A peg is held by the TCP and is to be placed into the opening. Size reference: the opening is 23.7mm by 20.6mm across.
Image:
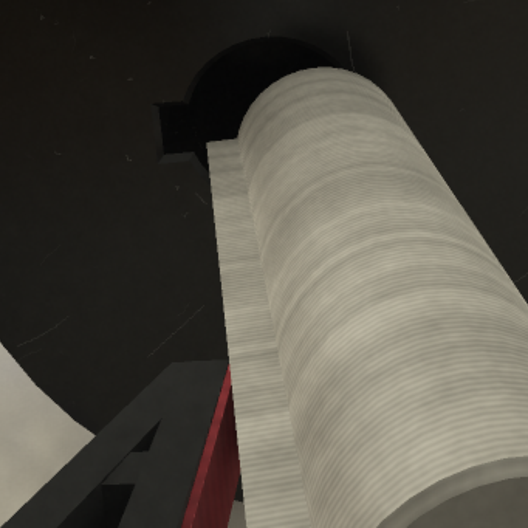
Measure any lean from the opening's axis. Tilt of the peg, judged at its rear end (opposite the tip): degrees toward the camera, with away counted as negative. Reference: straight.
4°

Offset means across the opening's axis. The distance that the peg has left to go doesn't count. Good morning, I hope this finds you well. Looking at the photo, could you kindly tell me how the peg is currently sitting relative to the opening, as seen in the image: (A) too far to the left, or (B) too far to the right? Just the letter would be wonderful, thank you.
B

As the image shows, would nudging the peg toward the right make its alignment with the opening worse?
Yes

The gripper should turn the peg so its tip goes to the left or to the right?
So the tip goes to the right.

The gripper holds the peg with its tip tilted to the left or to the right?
The tip is tilted to the left.

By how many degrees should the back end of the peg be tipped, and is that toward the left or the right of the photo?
4°, toward the left.
